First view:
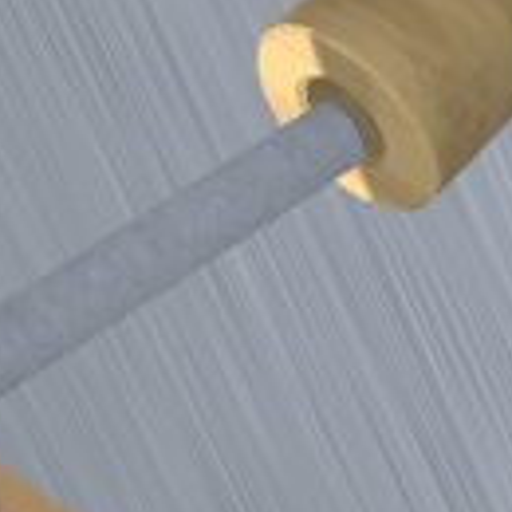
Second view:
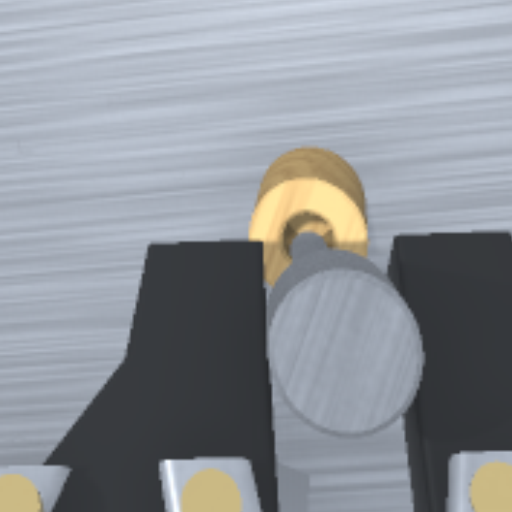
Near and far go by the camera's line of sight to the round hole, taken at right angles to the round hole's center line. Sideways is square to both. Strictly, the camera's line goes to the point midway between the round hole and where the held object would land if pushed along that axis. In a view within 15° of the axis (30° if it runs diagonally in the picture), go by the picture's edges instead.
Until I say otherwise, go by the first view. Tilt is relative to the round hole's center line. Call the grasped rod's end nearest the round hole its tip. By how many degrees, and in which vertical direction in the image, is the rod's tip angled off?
9° down

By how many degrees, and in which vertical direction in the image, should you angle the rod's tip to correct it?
9° up

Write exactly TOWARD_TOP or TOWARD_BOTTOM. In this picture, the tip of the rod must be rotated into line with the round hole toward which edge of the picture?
TOWARD_TOP

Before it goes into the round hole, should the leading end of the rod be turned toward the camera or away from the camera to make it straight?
away

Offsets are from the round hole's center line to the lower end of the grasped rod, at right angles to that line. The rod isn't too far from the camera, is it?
No, it isn't.

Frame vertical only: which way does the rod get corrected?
Toward the top

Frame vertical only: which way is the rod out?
Toward the bottom
